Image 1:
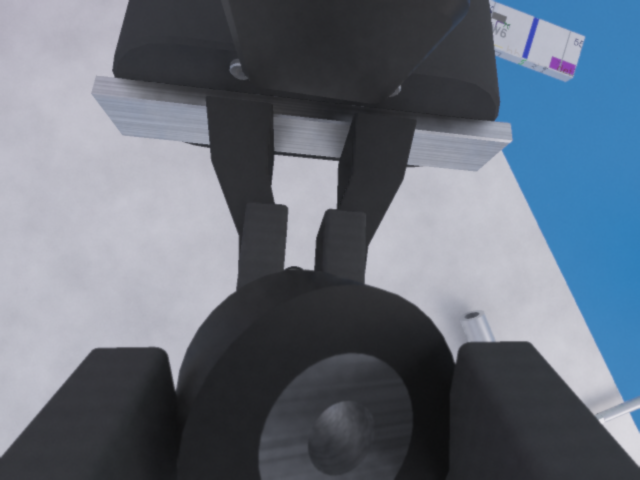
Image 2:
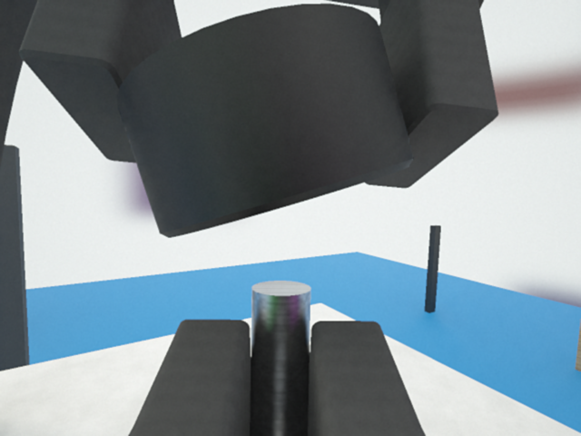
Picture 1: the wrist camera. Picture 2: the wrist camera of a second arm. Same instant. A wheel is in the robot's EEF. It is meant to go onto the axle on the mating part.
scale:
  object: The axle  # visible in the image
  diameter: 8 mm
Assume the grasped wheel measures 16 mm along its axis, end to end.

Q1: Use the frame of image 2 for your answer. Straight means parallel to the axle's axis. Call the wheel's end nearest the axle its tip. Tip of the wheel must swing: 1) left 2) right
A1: 1

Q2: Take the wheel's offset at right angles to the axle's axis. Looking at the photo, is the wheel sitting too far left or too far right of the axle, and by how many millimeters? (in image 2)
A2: Too far right, 0.7 mm

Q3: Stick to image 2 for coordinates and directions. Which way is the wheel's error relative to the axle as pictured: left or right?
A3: Right

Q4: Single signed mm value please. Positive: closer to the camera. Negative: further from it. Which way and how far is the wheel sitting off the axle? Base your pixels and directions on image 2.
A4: -1.7

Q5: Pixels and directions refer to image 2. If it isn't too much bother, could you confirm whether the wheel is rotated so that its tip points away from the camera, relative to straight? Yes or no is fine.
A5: Yes

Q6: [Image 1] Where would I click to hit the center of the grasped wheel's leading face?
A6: (295, 380)

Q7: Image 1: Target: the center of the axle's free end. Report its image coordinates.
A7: (298, 343)

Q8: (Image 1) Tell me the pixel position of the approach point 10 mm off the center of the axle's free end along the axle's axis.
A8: (300, 364)

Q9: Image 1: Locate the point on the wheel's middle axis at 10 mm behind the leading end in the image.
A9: (320, 410)

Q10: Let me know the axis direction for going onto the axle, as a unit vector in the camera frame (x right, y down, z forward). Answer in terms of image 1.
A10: [-0.08, -0.05, 1.00]

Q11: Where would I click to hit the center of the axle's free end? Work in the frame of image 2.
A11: (281, 287)

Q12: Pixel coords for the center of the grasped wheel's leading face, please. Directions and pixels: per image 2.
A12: (287, 201)

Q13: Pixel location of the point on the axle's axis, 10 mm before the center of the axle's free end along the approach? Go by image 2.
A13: (282, 214)

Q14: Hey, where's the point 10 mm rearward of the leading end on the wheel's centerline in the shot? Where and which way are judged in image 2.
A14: (267, 131)

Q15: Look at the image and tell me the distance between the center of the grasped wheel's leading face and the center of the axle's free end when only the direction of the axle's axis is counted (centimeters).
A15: 1.18

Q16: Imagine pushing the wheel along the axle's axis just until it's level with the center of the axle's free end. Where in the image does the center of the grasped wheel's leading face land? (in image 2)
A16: (286, 284)

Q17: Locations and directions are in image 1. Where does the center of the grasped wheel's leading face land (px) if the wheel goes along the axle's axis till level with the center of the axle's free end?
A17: (294, 352)
